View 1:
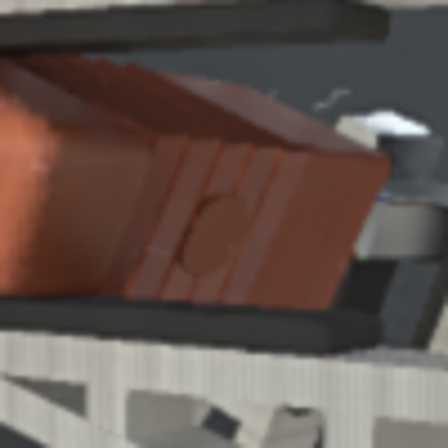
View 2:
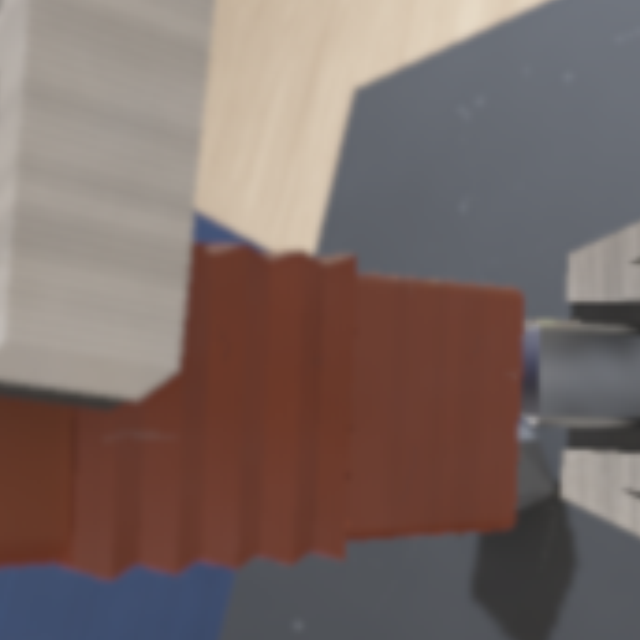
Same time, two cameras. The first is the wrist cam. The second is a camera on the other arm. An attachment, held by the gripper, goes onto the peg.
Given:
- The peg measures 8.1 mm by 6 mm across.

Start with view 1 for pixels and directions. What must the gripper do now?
Turn the attachment 3° anticlockwise, as seen from its tail end. Move the attachment 0.8 mm toward the bottom of the picture and 2.3 mm toward the viewer. Then guide it straight on.
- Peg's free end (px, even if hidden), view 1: (333, 212)
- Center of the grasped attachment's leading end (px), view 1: (281, 197)
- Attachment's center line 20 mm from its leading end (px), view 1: (143, 184)
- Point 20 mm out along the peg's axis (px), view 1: (202, 200)
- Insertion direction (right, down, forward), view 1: [0.72, 0.04, 0.69]
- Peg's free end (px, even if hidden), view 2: (502, 372)
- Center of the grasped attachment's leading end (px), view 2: (452, 404)
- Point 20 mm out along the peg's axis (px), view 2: (282, 365)
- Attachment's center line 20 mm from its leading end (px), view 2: (216, 401)
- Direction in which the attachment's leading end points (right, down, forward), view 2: [0.72, 0.00, 0.70]
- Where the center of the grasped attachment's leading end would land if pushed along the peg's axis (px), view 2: (501, 405)
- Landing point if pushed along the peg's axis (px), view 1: (311, 200)
